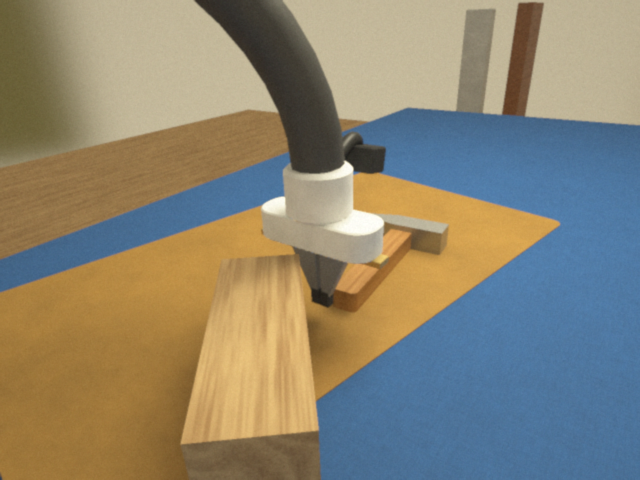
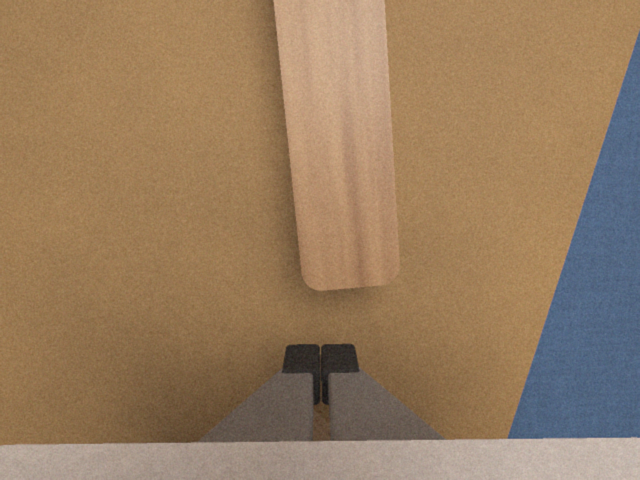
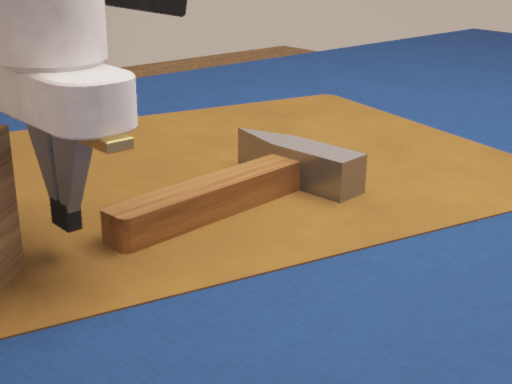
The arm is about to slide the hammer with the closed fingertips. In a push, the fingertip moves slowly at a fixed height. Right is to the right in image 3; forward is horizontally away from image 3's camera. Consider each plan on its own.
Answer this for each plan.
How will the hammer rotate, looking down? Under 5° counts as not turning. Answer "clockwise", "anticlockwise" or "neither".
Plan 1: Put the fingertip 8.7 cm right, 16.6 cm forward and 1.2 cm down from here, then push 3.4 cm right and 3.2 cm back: clockwise
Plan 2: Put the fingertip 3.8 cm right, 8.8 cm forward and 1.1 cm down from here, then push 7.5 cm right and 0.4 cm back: anticlockwise
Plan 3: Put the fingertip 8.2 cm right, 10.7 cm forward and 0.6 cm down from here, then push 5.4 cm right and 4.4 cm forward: clockwise
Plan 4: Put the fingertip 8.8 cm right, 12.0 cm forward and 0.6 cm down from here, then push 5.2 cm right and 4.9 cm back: anticlockwise
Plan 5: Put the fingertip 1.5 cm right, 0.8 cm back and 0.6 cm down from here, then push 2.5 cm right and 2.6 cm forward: neither
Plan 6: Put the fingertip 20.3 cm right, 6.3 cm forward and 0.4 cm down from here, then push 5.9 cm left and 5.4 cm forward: neither
